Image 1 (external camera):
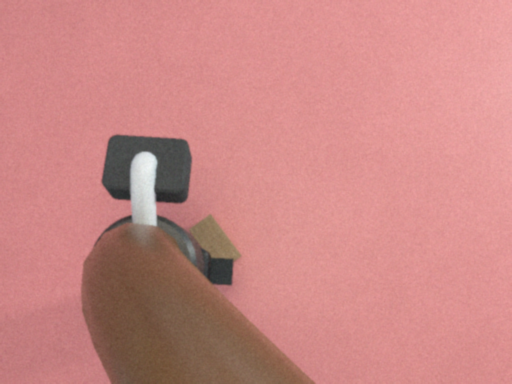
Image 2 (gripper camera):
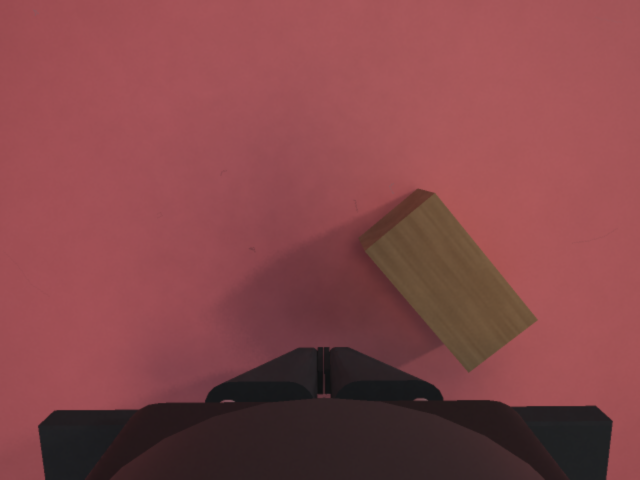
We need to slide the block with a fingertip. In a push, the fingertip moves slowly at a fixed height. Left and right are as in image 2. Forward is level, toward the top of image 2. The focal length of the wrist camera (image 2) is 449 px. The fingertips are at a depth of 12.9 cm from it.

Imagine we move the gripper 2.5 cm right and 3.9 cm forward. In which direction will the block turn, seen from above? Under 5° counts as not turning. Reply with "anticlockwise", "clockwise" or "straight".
clockwise

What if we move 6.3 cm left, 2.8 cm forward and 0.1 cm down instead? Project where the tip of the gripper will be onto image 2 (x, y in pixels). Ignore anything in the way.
(96, 261)
